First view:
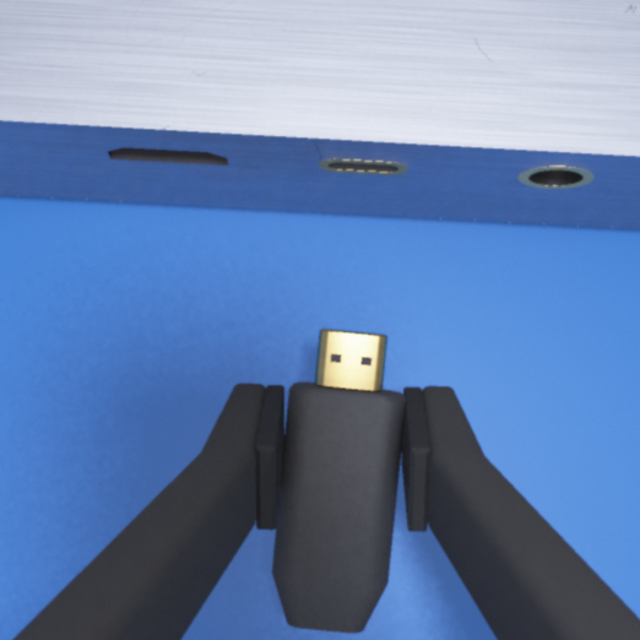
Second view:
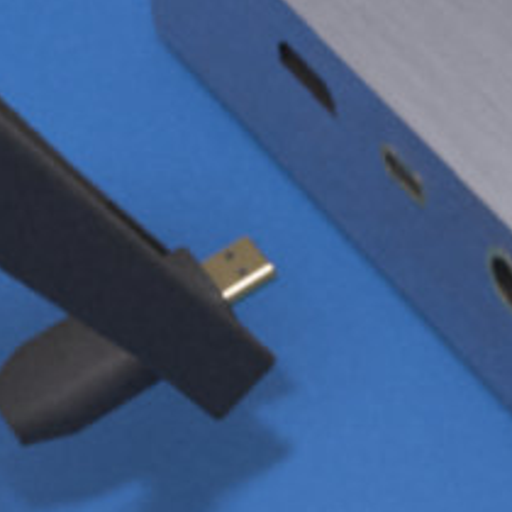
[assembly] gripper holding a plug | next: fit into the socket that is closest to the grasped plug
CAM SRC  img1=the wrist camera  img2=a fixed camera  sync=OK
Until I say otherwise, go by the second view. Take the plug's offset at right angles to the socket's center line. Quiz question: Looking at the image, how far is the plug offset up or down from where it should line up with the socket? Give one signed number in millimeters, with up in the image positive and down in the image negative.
-2.1 mm
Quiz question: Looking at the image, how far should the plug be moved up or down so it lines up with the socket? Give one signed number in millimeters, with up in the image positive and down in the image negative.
+2.1 mm
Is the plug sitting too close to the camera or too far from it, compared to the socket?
Too far
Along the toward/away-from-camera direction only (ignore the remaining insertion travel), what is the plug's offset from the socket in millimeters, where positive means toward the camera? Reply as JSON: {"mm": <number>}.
{"mm": -2.2}
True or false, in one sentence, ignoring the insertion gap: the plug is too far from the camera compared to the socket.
True, it is too far from the camera.
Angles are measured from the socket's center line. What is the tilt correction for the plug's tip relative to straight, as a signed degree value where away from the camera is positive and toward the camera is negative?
+11°
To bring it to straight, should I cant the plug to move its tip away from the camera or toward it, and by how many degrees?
Tip away from the camera, 11°
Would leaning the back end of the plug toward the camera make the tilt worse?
No
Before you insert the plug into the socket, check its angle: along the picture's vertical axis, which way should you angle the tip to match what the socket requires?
Down
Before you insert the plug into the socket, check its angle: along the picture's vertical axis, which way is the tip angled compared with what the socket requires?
Up
